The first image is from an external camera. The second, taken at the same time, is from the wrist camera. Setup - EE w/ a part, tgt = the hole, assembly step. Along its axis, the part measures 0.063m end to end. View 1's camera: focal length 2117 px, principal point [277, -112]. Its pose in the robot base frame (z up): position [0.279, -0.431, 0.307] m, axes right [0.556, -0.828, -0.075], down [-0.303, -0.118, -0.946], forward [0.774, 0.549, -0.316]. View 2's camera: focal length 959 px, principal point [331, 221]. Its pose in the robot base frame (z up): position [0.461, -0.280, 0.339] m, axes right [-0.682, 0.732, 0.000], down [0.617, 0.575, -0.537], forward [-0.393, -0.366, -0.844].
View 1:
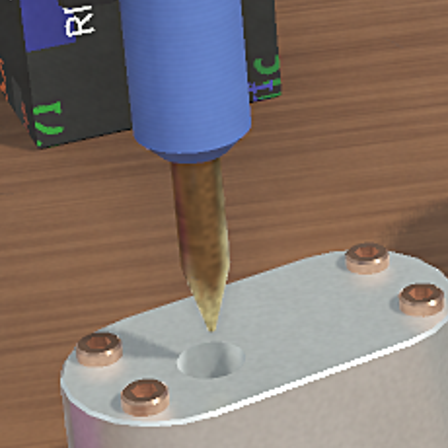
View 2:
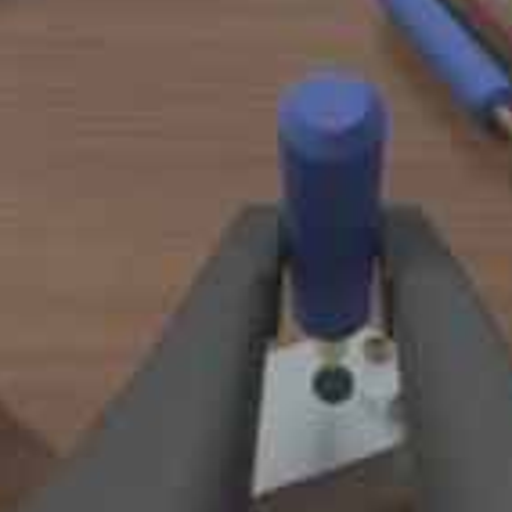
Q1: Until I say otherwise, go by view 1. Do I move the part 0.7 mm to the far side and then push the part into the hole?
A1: Yes. It's already straight, so go ahead.
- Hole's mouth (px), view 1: [211, 360]
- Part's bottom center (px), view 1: [211, 330]
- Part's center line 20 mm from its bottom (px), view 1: [193, 138]
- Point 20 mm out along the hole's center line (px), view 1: [192, 171]
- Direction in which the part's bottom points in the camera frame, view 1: [0.08, 0.95, 0.32]
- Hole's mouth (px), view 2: [333, 383]
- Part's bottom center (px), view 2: [331, 369]
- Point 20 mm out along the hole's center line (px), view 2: [333, 326]
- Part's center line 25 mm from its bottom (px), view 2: [331, 291]
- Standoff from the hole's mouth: 3.7 mm
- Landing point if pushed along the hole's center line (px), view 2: [331, 379]
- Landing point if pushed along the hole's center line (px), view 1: [215, 363]

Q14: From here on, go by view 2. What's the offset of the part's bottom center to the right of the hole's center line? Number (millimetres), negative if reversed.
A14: -0.3
